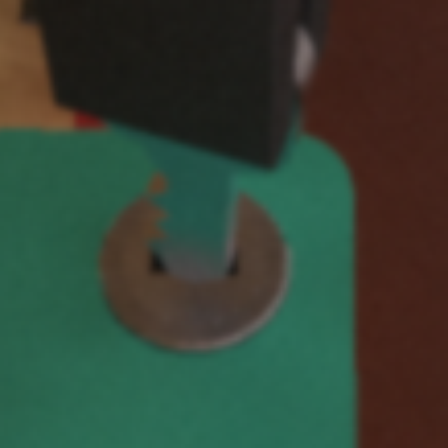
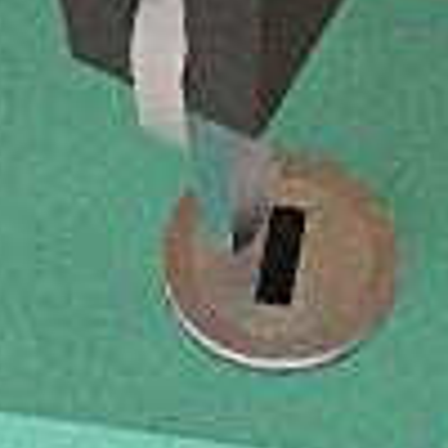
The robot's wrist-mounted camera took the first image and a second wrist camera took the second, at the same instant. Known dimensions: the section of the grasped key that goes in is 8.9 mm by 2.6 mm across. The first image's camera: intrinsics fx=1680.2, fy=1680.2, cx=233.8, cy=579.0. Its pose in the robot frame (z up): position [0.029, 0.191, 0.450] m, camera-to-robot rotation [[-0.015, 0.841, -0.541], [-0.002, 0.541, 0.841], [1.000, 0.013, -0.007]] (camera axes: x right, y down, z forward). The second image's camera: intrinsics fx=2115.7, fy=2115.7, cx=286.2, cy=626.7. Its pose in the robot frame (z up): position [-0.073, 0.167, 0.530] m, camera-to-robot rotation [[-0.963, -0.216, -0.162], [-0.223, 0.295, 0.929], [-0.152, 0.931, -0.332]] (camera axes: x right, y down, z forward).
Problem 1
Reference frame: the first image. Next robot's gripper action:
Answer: Tilt the grasped key's tail end 2 degrees left, pivoting on its leading end. Roll it 19 degrees counterclockwise, as seen from its tail end. Shift the grasped key 0.7 mm right and 2.9 mm to the far side. Then slide it straight in.
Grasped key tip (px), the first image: [186, 268]
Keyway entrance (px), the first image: [193, 261]
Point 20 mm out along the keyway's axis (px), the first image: [188, 150]
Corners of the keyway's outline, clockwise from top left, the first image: [149, 247], [238, 249], [238, 274], [148, 273]
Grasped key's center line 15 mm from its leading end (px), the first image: [188, 186]
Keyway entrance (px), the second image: [281, 255]
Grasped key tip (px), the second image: [245, 222]
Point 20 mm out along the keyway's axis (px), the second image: [280, 119]
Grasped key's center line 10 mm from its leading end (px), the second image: [242, 159]
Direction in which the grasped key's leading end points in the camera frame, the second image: [0.01, 0.30, 0.95]
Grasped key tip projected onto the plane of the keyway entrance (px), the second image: [246, 245]
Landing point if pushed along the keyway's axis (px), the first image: [187, 286]
